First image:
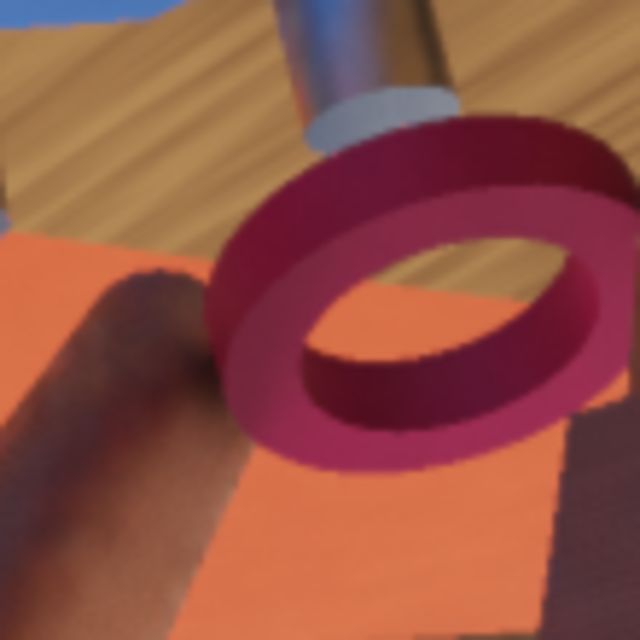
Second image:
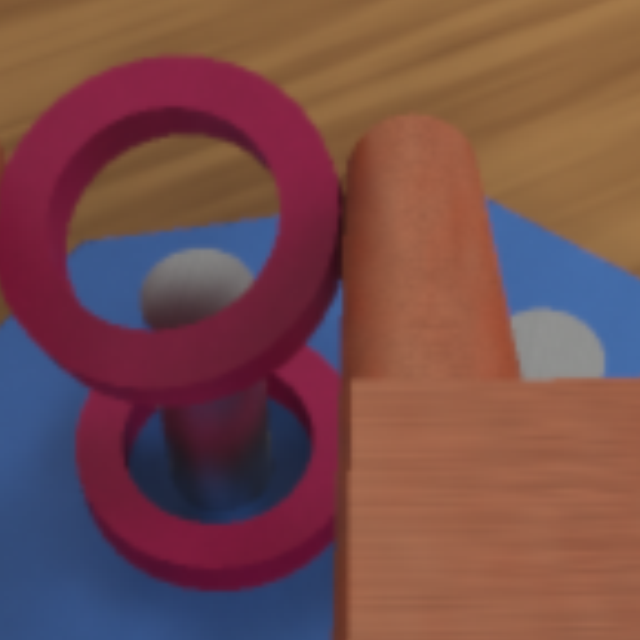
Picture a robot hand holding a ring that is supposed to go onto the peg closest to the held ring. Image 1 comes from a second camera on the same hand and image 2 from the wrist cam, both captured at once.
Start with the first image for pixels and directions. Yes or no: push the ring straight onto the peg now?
No. Tilt the ring's back end 4° to the left and 17° away from the viewer, pivoting on its leading end. Then guide it straight on.
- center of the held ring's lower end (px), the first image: [426, 267]
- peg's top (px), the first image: [382, 122]
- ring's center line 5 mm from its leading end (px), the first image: [445, 320]
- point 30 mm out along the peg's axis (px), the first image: [479, 494]
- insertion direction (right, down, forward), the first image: [-0.28, -0.85, 0.44]
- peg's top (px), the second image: [198, 296]
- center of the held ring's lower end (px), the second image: [177, 241]
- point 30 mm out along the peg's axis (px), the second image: [175, 112]
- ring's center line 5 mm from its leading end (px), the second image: [165, 223]
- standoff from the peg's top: 13 mm
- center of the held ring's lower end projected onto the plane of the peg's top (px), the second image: [187, 314]
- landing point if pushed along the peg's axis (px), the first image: [385, 109]
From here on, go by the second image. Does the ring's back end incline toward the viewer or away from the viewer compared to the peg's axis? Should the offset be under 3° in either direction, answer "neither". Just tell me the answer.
toward
